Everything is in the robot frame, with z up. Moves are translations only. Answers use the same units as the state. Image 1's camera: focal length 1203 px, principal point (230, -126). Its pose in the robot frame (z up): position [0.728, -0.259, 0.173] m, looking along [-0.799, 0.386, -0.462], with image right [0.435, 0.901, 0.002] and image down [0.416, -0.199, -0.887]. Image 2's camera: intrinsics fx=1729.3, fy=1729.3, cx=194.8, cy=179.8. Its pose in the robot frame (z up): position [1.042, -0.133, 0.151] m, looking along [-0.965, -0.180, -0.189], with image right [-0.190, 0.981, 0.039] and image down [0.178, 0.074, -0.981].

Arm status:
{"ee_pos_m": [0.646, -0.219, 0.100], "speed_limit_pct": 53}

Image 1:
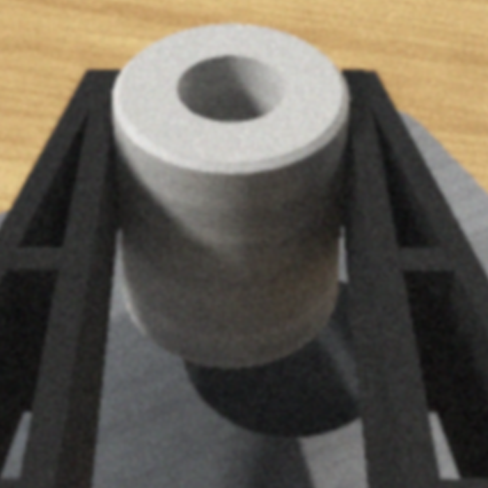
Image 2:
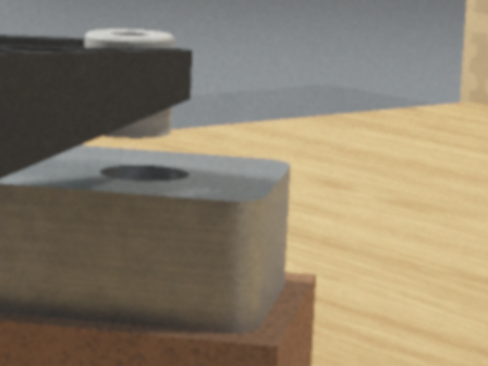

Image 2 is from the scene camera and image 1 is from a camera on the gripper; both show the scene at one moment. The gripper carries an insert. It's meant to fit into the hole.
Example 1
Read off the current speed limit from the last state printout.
53%
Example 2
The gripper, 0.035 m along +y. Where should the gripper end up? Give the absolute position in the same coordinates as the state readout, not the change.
[0.646, -0.184, 0.100]
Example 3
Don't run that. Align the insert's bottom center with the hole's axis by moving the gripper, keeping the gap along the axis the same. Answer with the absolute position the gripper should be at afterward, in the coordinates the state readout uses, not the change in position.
[0.648, -0.214, 0.100]
